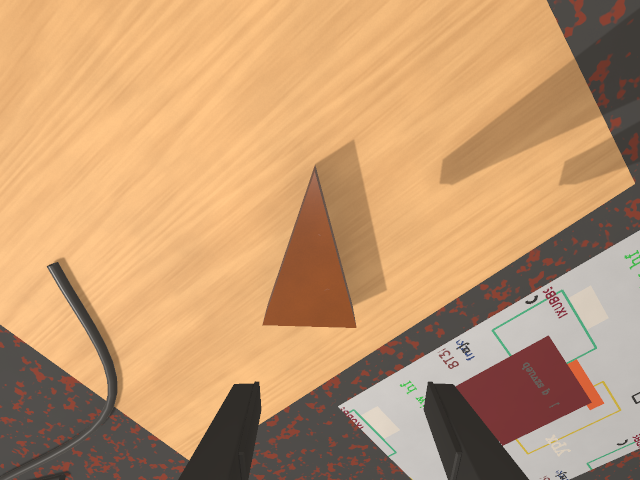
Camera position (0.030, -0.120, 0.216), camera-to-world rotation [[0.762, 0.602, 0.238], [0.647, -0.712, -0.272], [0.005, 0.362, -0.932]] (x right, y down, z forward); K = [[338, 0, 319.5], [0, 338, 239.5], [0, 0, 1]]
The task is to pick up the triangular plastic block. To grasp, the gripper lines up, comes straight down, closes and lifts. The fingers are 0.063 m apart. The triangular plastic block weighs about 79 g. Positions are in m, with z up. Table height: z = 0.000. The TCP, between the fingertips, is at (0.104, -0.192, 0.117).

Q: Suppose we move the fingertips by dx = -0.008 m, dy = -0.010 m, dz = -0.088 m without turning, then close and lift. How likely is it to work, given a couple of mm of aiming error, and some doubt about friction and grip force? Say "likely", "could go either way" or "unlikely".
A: unlikely

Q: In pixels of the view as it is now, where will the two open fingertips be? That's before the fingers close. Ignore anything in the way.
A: (263, 288) and (363, 288)

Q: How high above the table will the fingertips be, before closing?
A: 0.030 m

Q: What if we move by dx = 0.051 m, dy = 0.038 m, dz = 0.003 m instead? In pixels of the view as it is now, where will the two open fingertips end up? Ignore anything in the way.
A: (429, 408) and (594, 408)

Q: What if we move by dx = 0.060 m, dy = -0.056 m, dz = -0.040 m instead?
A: (297, 447) and (405, 447)

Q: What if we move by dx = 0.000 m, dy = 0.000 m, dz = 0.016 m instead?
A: (253, 431) and (438, 431)

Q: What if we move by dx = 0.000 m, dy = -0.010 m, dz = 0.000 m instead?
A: (245, 410) and (406, 410)

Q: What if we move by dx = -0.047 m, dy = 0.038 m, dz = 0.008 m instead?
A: (207, 264) and (418, 264)

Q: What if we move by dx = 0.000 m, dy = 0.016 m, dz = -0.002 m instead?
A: (286, 366) and (454, 367)

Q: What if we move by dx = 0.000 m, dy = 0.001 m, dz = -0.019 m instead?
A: (269, 359) and (414, 359)
